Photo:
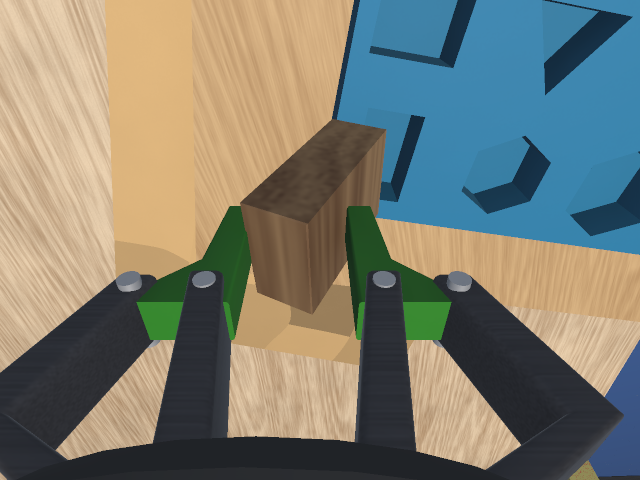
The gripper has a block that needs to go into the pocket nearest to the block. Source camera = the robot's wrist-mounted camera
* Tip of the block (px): (356, 168)
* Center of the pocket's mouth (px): (384, 158)
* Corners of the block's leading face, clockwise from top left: (332, 118), (387, 128), (378, 212), (332, 200)
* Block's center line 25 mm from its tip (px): (324, 208)
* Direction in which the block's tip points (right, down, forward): [0.46, -0.60, 0.65]
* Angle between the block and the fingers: 28°
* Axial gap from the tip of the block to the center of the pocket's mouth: 12 mm
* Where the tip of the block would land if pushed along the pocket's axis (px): (353, 154)
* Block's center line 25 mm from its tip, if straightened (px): (364, 204)

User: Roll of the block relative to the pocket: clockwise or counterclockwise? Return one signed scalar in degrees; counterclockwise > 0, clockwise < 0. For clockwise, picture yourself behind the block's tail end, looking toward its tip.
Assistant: 9

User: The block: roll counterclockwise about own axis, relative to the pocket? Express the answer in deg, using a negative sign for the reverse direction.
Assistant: 9

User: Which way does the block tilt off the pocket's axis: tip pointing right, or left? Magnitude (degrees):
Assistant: 28° right

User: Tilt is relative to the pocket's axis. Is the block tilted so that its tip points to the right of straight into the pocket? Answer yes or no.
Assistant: yes

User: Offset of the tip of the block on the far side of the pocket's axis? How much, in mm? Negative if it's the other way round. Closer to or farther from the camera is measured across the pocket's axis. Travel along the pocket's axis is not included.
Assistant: -5

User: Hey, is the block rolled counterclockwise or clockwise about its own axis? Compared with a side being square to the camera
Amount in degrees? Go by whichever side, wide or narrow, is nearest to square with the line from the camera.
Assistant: 31° counterclockwise
